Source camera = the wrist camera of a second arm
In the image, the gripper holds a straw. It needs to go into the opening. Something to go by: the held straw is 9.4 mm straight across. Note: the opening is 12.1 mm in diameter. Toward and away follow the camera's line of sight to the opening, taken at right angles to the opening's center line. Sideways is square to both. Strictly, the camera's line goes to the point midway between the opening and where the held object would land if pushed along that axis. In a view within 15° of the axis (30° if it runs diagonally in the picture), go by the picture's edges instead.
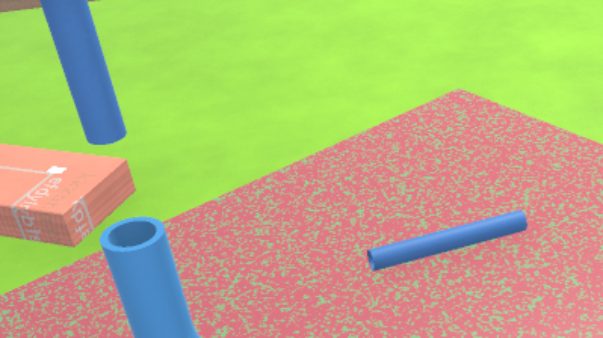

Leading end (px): (106, 135)
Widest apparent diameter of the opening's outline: 49 px
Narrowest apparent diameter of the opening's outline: 24 px
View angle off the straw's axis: 67°
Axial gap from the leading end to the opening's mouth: 0.024 m
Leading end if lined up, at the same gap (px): (103, 145)
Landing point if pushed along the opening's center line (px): (134, 223)
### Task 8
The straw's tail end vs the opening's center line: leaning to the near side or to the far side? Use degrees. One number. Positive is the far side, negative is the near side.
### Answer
0
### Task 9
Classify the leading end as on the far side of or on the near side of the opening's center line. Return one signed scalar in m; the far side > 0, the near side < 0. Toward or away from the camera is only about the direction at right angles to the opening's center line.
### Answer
0.005
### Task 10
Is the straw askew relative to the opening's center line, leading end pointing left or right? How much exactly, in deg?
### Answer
0°
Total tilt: 0°
